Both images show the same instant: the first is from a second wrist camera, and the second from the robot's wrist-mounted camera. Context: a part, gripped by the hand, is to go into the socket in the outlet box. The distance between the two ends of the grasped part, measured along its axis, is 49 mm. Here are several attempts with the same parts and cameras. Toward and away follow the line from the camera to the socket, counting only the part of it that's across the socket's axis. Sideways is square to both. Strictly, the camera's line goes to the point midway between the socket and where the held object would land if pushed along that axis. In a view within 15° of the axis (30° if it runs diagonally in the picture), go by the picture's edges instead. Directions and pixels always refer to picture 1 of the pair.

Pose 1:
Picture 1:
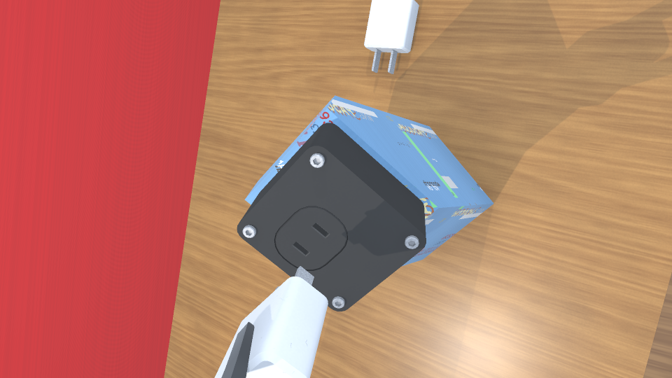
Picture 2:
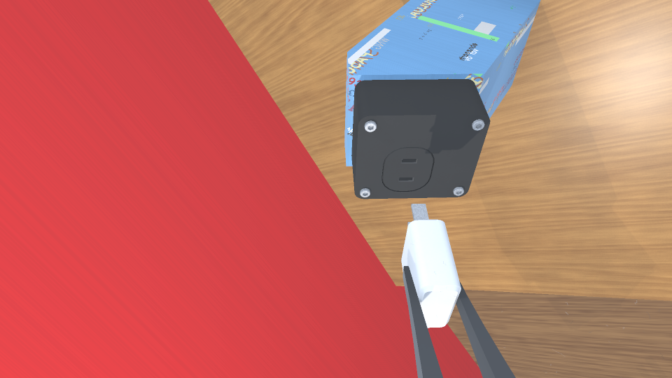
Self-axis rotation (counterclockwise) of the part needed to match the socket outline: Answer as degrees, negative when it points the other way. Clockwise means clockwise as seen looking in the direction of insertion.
0.0
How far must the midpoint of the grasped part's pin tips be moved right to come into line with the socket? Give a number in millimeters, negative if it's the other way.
0.0
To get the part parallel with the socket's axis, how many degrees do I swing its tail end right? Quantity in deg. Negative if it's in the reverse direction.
0.0
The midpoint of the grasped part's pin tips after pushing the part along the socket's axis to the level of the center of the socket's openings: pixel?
(310, 239)
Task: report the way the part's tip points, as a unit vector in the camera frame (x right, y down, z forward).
[0.15, -0.43, 0.89]

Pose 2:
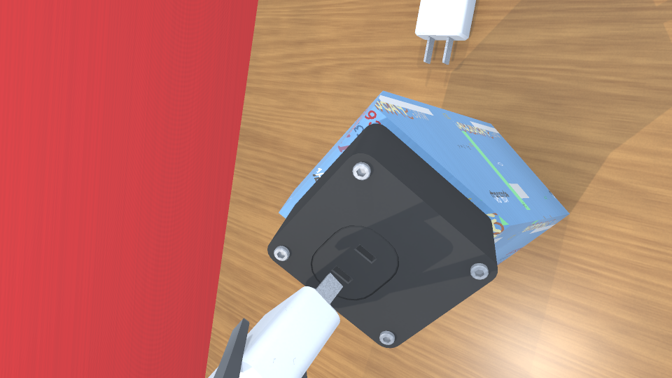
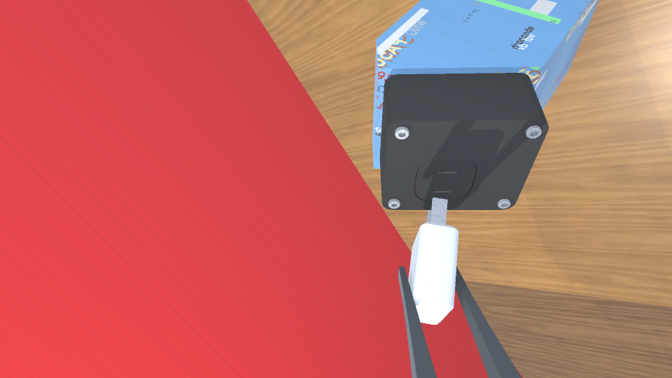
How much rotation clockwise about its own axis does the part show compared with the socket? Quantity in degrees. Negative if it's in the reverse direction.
+2.3
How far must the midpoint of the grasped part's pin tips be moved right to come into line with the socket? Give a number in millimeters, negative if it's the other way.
+6.3
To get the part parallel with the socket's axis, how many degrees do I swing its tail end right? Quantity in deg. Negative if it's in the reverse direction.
+13.2
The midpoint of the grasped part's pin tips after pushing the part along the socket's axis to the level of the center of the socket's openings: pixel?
(328, 280)
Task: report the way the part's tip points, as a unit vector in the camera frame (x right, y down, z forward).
[0.47, -0.44, 0.76]

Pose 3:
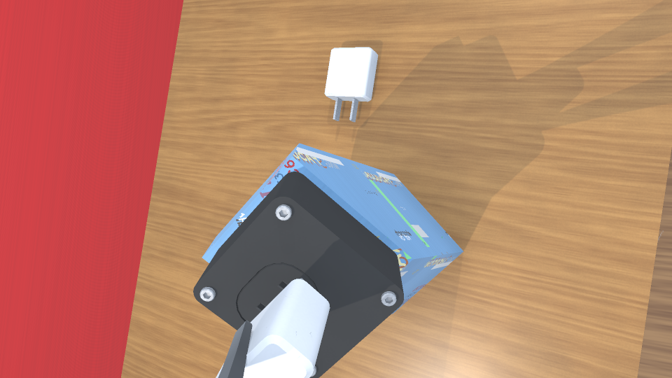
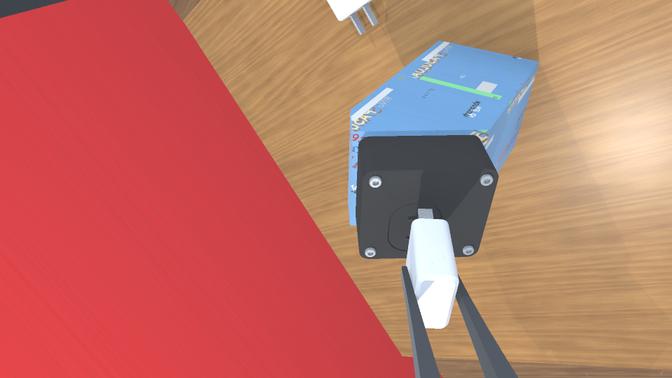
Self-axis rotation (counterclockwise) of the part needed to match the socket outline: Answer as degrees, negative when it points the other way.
0.0
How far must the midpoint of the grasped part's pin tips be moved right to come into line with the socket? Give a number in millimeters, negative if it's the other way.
-5.9
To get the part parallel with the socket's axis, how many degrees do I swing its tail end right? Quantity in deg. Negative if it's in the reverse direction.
+5.1
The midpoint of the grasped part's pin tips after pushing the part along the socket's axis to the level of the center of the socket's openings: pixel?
(296, 291)
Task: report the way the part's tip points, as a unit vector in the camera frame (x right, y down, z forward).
[0.12, -0.27, 0.96]

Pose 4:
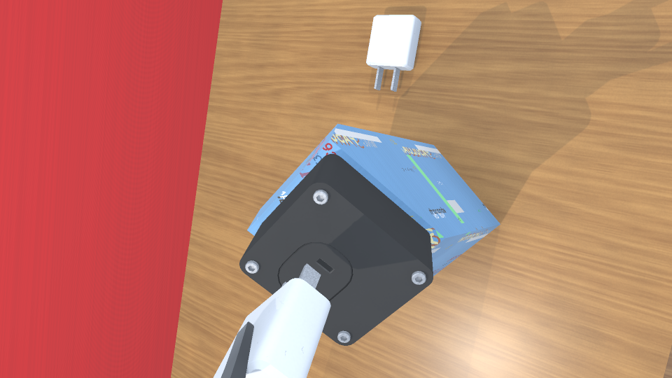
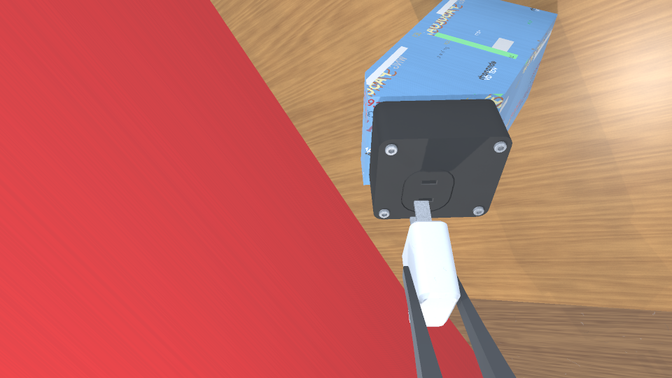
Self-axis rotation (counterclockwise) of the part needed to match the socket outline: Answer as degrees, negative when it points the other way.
+0.8
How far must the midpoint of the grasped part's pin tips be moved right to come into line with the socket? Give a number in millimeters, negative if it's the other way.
+4.1
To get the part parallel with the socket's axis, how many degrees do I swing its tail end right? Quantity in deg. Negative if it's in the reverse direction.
+3.6
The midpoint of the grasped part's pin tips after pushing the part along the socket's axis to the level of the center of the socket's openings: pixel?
(312, 248)
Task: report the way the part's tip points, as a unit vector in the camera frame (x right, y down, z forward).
[0.23, -0.49, 0.84]

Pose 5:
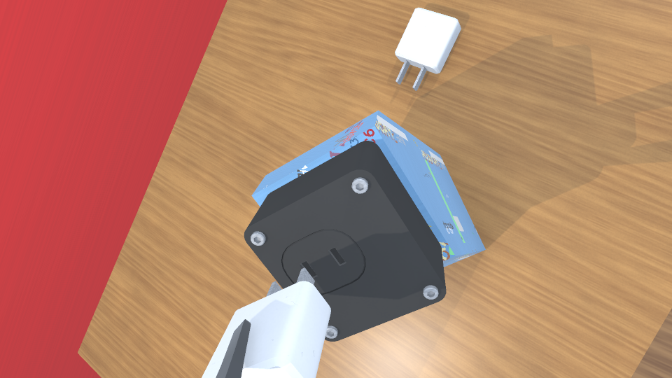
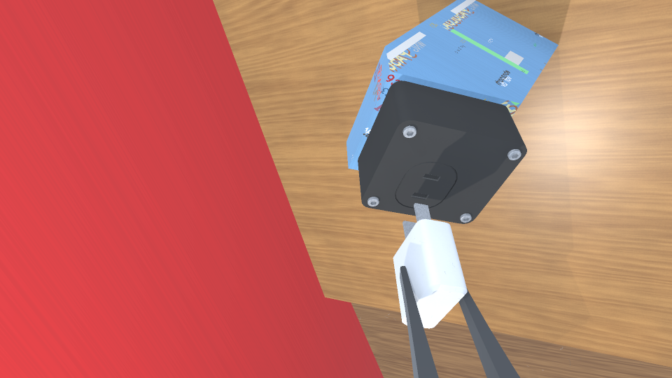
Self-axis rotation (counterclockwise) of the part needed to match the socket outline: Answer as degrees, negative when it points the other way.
+0.4
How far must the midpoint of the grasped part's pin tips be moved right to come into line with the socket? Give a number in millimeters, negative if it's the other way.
+7.9
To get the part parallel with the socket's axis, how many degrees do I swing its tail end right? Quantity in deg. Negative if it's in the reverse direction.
0.0
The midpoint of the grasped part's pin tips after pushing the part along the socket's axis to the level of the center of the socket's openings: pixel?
(300, 263)
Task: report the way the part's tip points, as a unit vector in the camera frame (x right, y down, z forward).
[0.15, -0.43, 0.89]

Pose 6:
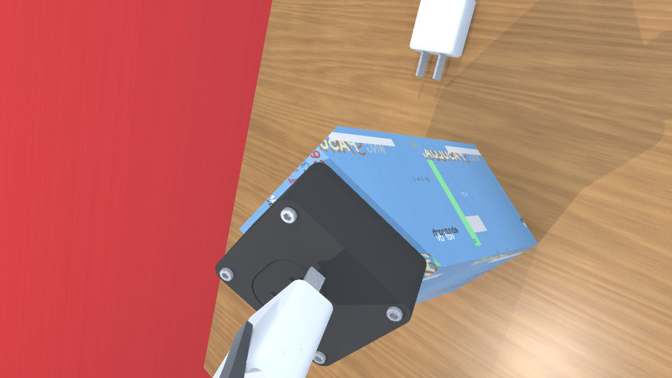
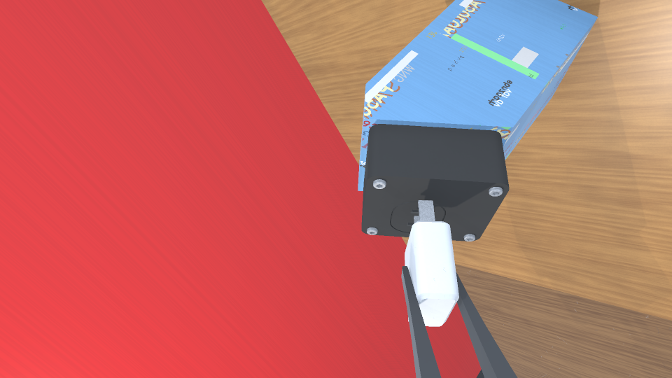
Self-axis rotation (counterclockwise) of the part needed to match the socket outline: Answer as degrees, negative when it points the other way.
0.0
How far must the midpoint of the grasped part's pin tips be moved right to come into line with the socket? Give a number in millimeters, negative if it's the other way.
-3.7
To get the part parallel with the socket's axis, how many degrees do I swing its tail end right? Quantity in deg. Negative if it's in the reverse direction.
-3.0
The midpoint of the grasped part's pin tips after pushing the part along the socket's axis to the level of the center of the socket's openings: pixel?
(309, 276)
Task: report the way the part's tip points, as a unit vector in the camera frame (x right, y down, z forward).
[0.28, -0.46, 0.84]
